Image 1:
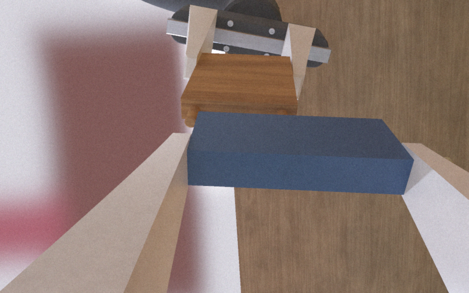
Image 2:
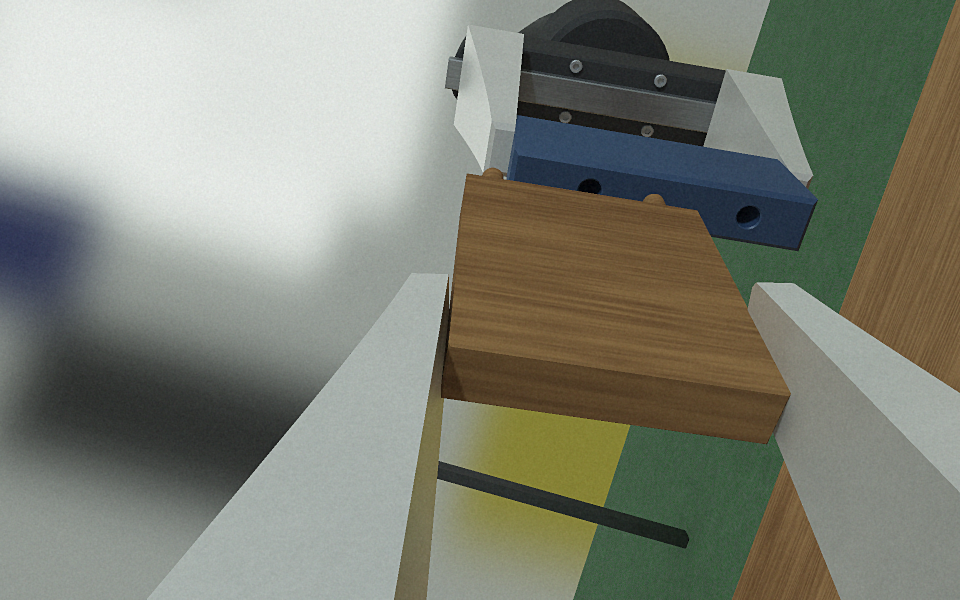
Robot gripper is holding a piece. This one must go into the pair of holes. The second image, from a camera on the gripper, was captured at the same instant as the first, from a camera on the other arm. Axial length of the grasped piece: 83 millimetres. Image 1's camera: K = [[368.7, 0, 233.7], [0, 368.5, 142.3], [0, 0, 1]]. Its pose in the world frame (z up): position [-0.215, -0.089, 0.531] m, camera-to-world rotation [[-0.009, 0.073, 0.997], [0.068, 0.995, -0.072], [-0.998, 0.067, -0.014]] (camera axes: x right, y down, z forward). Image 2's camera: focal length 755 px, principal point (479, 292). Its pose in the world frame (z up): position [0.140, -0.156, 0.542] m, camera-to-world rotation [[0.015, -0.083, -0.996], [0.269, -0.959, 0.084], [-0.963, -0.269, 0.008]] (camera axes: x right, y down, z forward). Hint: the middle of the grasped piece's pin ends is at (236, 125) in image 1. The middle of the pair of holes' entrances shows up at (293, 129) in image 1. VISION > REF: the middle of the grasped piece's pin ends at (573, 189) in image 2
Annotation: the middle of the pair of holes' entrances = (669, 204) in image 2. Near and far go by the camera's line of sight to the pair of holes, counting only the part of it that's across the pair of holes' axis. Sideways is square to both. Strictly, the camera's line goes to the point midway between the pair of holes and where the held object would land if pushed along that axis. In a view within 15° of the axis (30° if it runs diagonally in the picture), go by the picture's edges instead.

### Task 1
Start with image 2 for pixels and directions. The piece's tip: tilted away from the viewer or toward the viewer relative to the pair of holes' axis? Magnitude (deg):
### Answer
toward, 5 degrees

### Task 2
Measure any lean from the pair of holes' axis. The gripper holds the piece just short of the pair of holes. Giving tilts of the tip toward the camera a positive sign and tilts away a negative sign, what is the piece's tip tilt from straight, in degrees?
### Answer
+5°

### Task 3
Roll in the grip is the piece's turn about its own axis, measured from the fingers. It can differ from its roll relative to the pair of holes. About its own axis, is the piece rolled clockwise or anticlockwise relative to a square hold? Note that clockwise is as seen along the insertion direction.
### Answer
clockwise

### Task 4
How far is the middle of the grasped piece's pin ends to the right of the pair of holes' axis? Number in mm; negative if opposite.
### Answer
-21.9

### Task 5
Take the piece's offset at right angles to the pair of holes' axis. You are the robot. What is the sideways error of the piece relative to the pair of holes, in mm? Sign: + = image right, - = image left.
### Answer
-21.9 mm

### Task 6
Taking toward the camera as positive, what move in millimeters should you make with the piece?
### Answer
-13.0 mm
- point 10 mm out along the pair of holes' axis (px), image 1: (291, 120)
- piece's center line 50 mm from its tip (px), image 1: (242, 82)
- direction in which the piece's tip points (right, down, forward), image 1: [-0.07, 0.52, -0.85]
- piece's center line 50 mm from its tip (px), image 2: (593, 291)
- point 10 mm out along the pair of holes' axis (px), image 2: (676, 218)
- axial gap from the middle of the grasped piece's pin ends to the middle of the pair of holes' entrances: 1.6 mm
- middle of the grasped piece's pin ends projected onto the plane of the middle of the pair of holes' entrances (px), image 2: (572, 187)
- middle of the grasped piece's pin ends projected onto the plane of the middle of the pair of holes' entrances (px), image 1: (236, 127)

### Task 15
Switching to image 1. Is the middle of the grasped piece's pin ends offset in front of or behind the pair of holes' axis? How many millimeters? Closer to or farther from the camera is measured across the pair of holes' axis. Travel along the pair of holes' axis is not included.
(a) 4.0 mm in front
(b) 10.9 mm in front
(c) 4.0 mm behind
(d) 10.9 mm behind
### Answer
a
